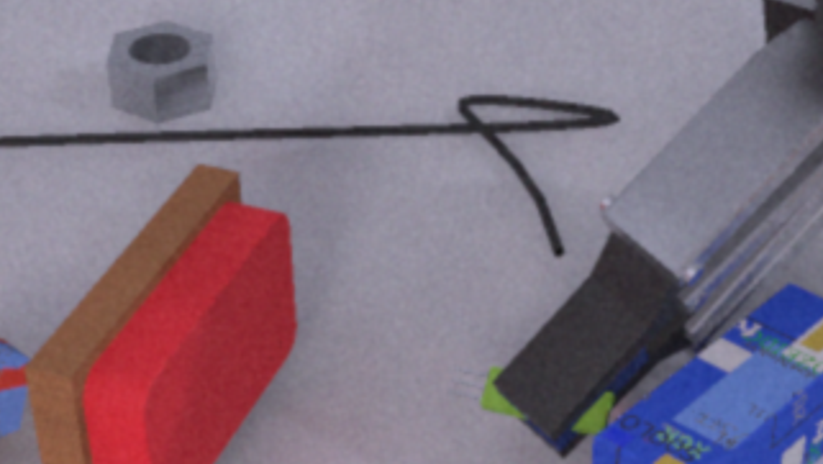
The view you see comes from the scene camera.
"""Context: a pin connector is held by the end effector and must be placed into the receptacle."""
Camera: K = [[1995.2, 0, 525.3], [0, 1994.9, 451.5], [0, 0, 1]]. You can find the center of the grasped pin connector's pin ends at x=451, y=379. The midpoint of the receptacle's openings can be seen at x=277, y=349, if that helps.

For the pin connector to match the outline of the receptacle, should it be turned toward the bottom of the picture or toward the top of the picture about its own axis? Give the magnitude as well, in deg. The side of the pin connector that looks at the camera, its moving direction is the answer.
Unclear from this view: probably between 72° up and 30° up. A closer look or another angle would help.
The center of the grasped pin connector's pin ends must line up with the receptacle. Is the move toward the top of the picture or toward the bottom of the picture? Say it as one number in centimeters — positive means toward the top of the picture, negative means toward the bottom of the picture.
-0.2
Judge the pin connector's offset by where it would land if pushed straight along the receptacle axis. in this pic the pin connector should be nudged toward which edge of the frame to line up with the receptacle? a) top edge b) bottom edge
b
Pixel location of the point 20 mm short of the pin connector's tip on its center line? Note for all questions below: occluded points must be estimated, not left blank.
x=543, y=400
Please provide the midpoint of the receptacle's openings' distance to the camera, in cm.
42.2 cm
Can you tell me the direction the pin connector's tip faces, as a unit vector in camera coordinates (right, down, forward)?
[-0.95, -0.22, 0.23]
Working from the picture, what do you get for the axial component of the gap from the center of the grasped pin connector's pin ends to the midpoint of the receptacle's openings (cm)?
3.8
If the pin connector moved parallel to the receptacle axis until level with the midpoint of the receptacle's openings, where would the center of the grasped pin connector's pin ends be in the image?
x=283, y=341
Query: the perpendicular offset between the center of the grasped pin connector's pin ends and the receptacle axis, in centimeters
0.3
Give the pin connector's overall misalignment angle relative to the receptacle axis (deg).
0
